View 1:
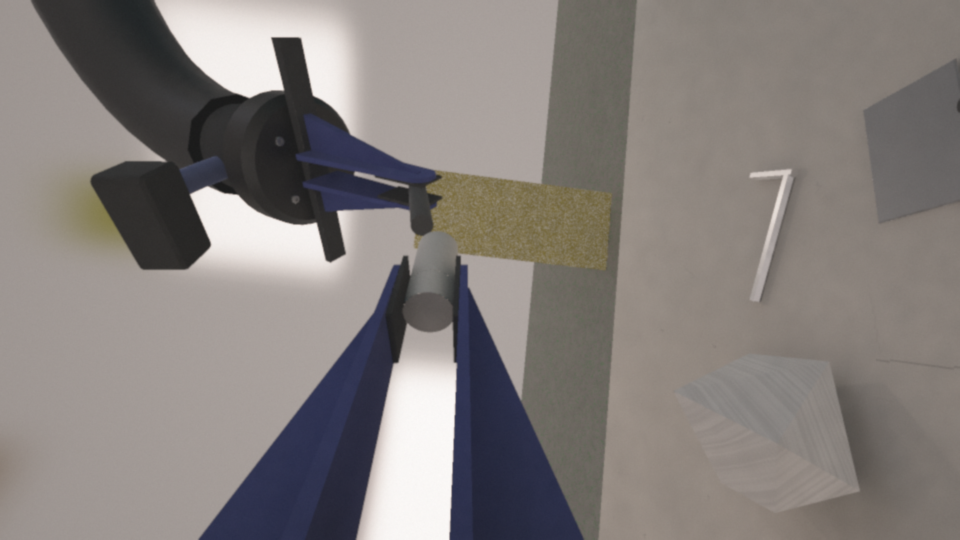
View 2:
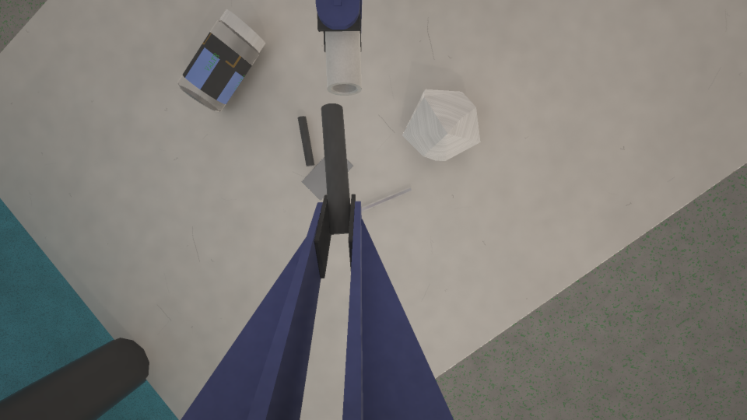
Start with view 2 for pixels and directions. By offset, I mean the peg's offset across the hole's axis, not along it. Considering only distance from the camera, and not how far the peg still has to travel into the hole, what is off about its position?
It is too close to the camera
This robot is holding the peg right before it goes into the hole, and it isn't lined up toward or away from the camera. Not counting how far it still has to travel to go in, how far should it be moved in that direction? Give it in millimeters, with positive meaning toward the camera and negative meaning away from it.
-6.6 mm
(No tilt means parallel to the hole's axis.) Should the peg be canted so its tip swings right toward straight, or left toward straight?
Right
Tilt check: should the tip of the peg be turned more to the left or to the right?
right
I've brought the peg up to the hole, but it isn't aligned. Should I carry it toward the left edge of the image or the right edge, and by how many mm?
The right edge, 5.8 mm
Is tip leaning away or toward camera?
away
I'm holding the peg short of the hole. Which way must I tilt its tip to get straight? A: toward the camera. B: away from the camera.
A
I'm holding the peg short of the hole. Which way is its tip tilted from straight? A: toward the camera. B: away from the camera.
B
